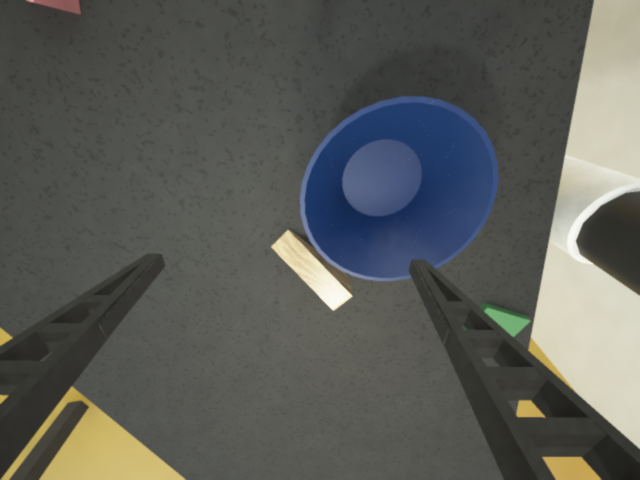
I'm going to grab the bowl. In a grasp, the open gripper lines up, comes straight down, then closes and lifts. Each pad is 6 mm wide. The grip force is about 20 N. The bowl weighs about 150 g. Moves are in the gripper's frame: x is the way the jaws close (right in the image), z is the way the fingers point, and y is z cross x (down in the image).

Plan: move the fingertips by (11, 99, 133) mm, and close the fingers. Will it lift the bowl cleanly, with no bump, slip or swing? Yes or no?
No

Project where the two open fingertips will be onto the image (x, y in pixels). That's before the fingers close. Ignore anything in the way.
(264, 266) and (363, 268)

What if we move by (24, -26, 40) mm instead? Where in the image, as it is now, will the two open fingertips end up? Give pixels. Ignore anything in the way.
(241, 167) and (446, 173)

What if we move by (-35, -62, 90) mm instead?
(149, 75) and (324, 82)
